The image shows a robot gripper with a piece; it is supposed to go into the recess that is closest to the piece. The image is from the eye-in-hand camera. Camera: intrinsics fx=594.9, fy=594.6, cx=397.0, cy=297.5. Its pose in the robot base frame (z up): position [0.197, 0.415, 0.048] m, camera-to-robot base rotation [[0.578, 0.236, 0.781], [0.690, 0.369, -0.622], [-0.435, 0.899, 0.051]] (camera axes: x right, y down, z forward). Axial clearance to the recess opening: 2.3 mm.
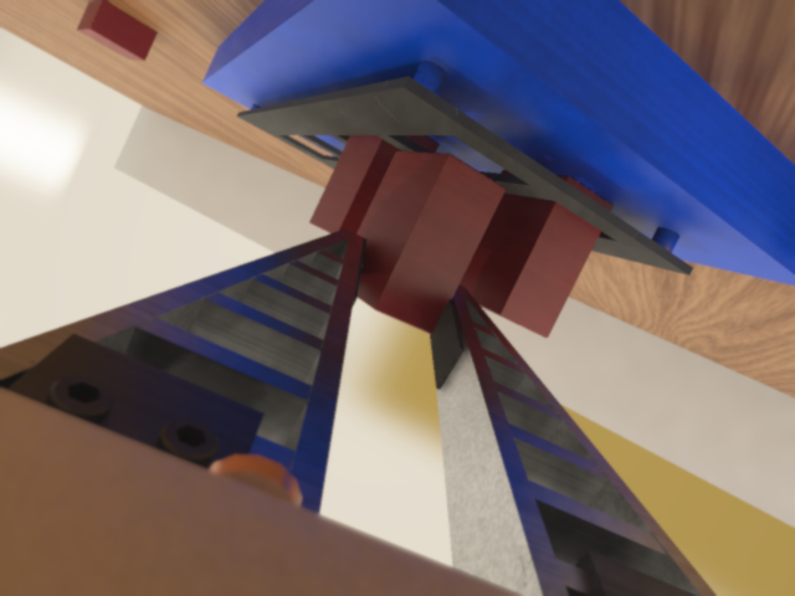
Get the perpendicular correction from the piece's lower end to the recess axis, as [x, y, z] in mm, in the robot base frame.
[0.6, -0.3, 0.0]

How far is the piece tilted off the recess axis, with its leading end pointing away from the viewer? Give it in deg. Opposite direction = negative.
0.0

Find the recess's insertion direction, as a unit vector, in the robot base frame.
[0.00, 0.00, -1.00]

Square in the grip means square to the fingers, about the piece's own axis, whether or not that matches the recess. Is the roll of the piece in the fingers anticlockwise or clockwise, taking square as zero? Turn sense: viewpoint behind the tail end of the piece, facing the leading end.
clockwise

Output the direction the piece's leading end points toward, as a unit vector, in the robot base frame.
[0.00, 0.00, -1.00]

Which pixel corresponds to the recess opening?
[453, 158]

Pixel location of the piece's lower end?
[448, 167]

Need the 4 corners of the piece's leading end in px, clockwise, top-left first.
[396, 149], [450, 152], [506, 188], [446, 179]

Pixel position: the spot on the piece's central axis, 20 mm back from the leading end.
[406, 254]

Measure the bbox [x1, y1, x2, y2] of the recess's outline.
[386, 135, 530, 185]

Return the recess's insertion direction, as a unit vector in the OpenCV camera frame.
[0.44, -0.90, -0.05]

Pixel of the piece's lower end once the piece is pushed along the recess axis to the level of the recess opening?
[453, 157]

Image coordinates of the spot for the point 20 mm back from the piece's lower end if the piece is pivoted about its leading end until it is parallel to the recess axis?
[406, 254]

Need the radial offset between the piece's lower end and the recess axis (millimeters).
0.6 mm
